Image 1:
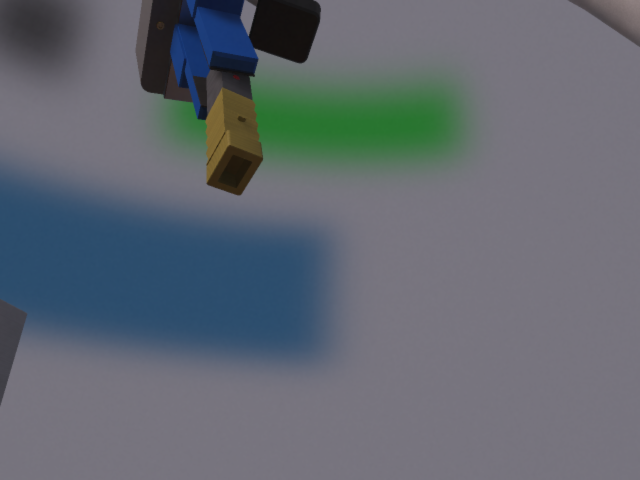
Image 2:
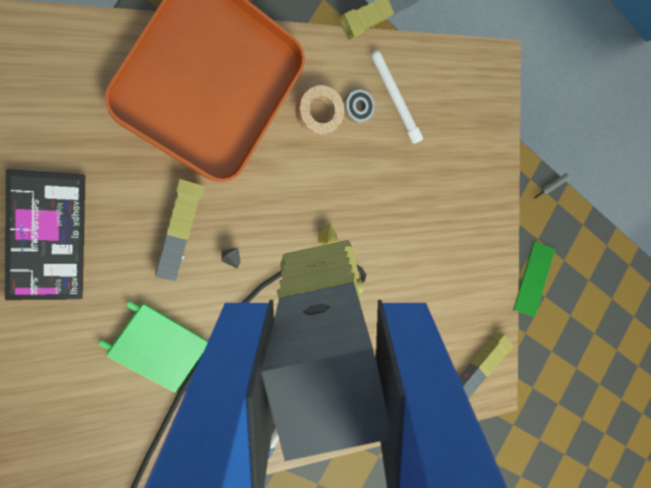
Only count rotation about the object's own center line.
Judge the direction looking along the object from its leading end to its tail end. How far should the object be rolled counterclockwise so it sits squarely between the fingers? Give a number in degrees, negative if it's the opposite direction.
12
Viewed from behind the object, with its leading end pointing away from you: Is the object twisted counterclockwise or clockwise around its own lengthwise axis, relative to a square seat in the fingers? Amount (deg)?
counterclockwise, 12°
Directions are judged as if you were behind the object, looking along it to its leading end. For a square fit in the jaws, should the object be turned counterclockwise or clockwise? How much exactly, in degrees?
clockwise, 12°
